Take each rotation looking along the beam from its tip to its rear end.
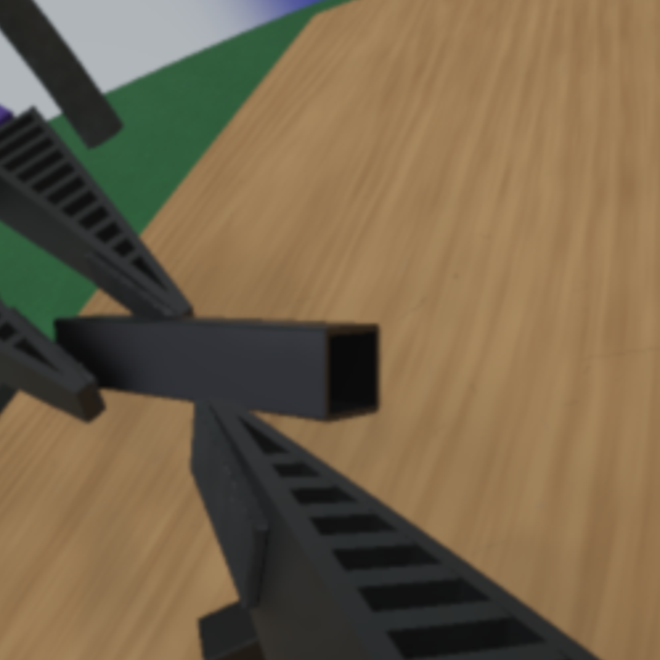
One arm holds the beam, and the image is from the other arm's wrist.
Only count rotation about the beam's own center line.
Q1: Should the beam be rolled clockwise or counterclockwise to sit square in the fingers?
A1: counterclockwise
